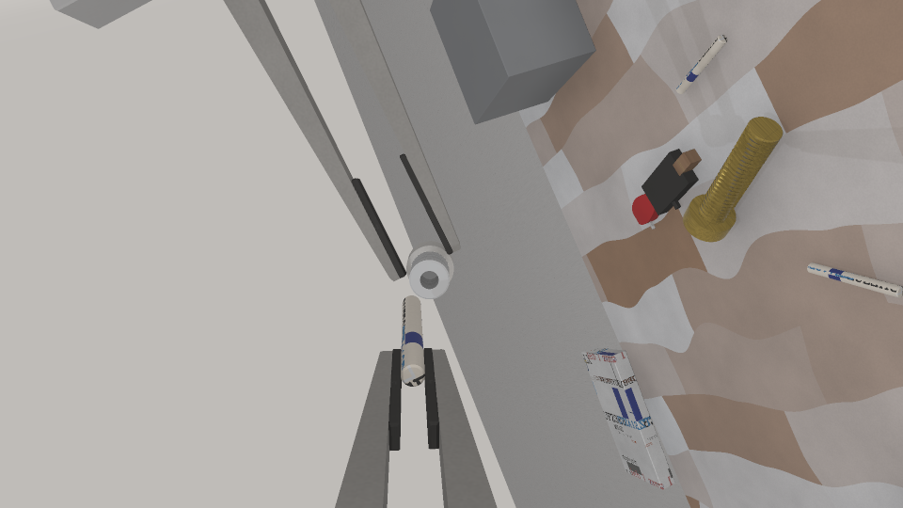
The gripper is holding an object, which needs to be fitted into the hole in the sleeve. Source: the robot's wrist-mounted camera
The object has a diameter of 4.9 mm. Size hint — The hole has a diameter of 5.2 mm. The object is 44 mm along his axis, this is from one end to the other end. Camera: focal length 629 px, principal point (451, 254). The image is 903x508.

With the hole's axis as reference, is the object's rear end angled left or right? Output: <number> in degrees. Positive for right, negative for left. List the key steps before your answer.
Tip at (411, 303)
30 mm back along its center line: (412, 348)
If it were straight, that would be at (405, 339)
The difference has a component of 6.5 px right
At about 4.52 px/mm, that's 6.5 / 4.52 = 1.4 mm
Its rear end leans asin(1.4 / 30) = 3° that way, so its tip points left
Answer: 3
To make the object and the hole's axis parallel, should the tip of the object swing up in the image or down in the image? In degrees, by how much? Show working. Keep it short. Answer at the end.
Tip at (411, 303)
30 mm back along its center line: (412, 348)
If it were straight, that would be at (405, 339)
The difference has a component of 9.2 px down in the image
At about 4.31 px/mm, that's 9.2 / 4.31 = 2.1 mm
Its rear end leans asin(2.1 / 30) = 4° that way, so its tip points up in the image
Answer: Down, 4°
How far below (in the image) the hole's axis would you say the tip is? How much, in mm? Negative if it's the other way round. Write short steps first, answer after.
Tip at (411, 303), hole at (429, 280)
Gap along the axis ≈ 7.0 mm
Pushed straight in, it lands at (412, 296)
Its miss has a component of 16.7 px down in the image
Scale that way ≈ 3.49 px/mm
Offset = 16.7 / 3.49 = 4.8 mm
Answer: 4.8
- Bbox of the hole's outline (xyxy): [420, 270, 438, 289]
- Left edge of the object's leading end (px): (403, 303)
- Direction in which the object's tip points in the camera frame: [-0.07, -0.26, 0.96]
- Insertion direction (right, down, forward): [-0.02, -0.19, 0.98]
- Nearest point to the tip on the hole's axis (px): (429, 286)
